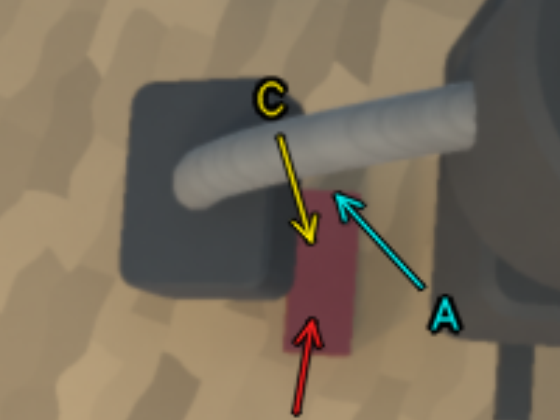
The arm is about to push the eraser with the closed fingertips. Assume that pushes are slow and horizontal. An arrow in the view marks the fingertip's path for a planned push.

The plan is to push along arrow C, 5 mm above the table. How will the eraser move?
It slides along with almost no turn.
